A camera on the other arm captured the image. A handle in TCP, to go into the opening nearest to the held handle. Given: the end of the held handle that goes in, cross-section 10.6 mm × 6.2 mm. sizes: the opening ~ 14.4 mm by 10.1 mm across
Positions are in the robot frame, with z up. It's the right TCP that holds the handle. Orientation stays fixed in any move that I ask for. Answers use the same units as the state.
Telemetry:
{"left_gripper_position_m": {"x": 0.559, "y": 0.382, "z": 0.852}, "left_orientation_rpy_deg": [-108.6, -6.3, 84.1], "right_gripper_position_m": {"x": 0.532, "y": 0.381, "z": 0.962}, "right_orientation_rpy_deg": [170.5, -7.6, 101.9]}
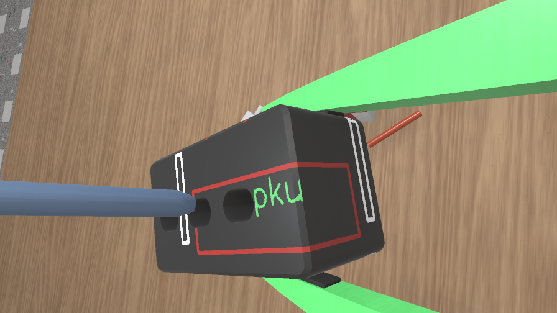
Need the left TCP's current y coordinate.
0.382 m
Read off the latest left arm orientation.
[-108.6, -6.3, 84.1]
